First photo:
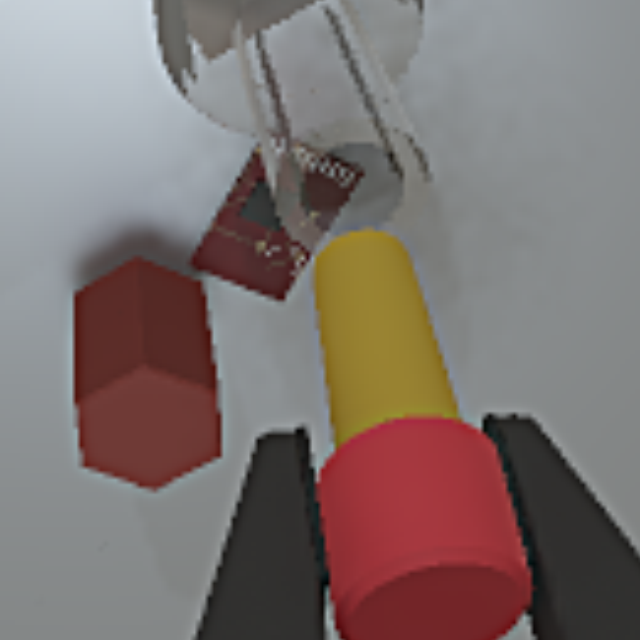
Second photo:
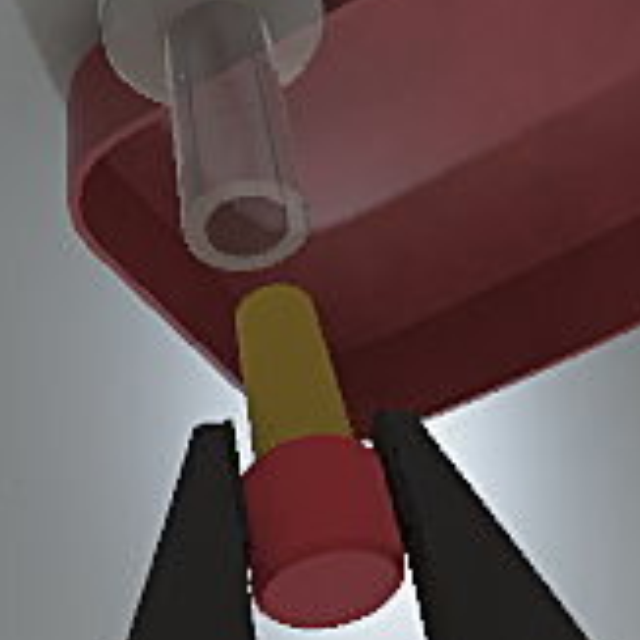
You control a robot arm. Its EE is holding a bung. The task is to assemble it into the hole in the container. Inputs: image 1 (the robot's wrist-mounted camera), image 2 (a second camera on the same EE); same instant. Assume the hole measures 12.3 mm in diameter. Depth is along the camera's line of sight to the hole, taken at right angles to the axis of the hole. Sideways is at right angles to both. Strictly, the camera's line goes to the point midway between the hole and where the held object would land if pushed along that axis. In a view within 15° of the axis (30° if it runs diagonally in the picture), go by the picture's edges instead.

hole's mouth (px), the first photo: x=352, y=190
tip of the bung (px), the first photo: x=361, y=269
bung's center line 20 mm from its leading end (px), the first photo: x=392, y=406
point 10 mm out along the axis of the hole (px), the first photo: x=368, y=235
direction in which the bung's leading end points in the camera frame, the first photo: [0.01, -0.57, 0.82]
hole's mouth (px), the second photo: x=246, y=226
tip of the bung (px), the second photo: x=274, y=315
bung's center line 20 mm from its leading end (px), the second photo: x=298, y=424
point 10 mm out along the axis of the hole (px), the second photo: x=254, y=278
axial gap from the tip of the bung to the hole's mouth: 1.67 cm
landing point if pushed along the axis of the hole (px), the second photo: x=260, y=226
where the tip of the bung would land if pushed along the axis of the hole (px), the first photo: x=335, y=190

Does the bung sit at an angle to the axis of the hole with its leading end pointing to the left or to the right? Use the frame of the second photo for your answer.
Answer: left

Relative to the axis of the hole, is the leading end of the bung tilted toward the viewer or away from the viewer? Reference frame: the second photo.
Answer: away

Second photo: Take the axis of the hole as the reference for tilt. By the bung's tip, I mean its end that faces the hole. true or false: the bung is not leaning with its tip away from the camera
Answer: false

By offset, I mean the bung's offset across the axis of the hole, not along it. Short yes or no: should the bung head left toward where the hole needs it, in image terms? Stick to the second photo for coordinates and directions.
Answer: Yes

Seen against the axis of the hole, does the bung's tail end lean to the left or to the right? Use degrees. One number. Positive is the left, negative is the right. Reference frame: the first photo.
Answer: 3

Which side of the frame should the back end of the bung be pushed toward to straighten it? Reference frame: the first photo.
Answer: Right
